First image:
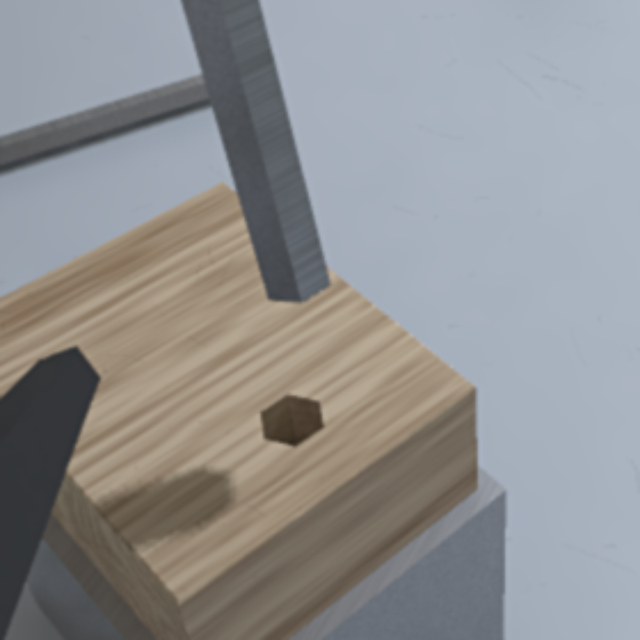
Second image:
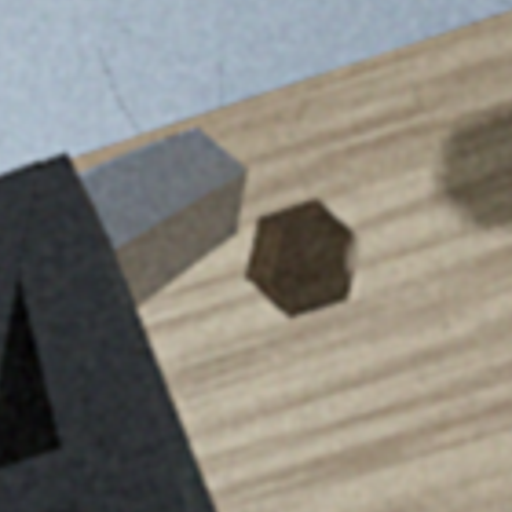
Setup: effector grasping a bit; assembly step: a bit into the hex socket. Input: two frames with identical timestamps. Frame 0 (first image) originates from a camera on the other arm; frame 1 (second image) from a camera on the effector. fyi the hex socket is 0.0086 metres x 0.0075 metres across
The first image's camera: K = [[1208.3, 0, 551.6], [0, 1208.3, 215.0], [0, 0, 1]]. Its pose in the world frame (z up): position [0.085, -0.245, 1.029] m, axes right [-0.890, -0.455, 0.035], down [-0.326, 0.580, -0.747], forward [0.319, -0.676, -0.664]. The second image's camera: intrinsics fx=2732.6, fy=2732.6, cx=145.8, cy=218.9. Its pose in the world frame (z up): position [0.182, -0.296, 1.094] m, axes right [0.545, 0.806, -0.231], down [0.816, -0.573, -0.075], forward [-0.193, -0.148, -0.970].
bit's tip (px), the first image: [298, 285]
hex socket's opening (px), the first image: [291, 419]
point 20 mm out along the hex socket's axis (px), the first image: [272, 308]
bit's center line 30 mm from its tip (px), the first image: [231, 39]
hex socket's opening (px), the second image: [302, 258]
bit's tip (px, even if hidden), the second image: [187, 190]
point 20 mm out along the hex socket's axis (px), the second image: [246, 239]
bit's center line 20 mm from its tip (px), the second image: [127, 224]
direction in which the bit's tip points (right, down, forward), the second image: [0.18, -0.10, 0.98]
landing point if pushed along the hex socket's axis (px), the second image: [265, 220]
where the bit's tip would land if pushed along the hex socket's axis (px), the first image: [319, 427]
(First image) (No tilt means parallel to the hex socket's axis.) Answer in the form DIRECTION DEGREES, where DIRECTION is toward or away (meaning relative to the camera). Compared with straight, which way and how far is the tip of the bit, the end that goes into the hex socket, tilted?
toward 9
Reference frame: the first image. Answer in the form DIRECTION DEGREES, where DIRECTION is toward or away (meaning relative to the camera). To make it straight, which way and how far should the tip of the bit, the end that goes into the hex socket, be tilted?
away 9
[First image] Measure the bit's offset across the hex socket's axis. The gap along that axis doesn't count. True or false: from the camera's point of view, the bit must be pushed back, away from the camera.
True
